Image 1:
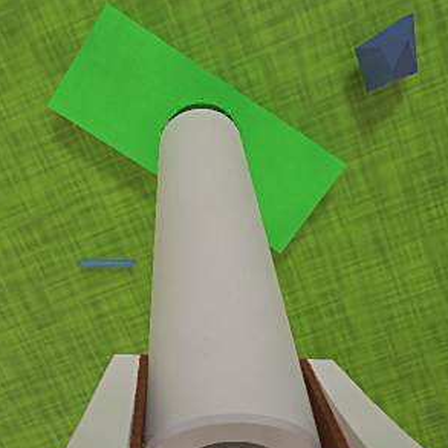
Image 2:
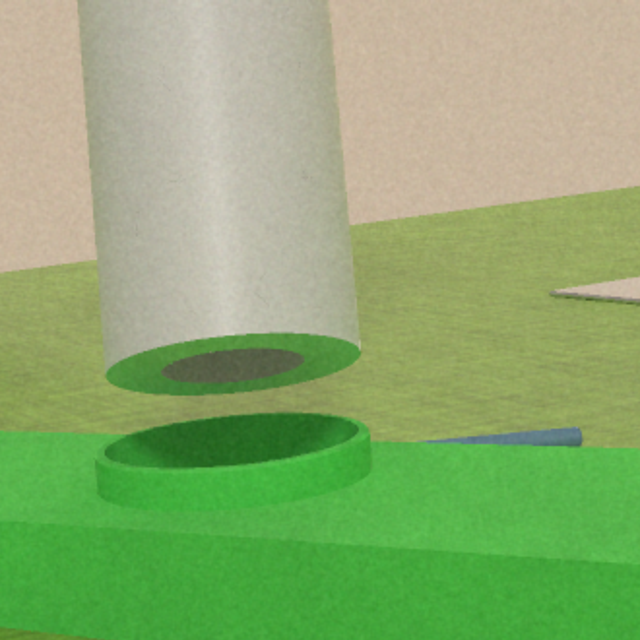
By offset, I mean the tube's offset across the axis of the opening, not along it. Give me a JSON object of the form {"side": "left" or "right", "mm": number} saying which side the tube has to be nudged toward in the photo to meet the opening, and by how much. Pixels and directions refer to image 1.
{"side": "right", "mm": 1.2}
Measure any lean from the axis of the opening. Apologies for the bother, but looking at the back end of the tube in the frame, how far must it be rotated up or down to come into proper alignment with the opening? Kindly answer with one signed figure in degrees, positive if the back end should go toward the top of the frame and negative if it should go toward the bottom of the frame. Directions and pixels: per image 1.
+21°
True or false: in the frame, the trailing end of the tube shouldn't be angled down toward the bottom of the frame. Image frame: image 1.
True
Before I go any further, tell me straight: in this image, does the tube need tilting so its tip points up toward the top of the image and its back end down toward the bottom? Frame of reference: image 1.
No
